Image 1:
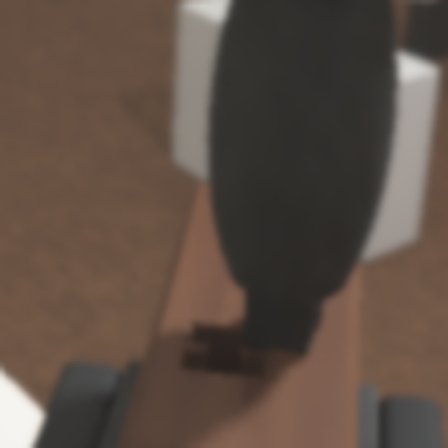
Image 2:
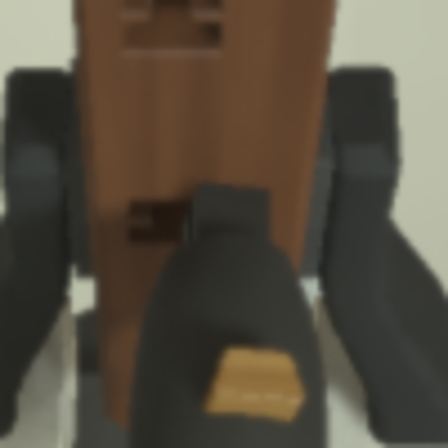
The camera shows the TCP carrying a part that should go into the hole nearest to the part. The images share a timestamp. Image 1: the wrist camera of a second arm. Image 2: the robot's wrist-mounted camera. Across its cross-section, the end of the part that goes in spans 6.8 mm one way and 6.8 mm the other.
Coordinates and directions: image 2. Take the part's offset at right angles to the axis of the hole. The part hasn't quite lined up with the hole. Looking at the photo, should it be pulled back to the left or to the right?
It should be pulled back to the left.
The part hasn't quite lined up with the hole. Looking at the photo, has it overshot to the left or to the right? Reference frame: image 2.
It has overshot to the right.
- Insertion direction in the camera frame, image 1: [-0.08, 0.92, 0.38]
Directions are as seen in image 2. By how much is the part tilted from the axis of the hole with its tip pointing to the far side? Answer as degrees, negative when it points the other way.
0
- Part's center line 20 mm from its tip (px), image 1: [299, 152]
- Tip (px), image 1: [283, 332]
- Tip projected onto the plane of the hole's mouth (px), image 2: [227, 203]
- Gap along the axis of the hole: 0.01 cm
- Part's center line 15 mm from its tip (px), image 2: [227, 344]
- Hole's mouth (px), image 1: [226, 349]
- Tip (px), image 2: [227, 204]
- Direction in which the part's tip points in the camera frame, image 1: [-0.08, 0.92, 0.38]
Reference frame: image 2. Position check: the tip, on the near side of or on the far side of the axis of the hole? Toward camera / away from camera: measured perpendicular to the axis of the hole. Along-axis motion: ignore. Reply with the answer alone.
Near side
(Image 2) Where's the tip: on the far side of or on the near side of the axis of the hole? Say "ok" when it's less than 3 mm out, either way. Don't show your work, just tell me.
Near side
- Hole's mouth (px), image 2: [169, 224]
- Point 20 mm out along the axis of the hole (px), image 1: [237, 166]
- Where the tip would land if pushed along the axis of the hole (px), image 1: [282, 333]
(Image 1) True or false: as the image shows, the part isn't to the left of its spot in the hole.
True
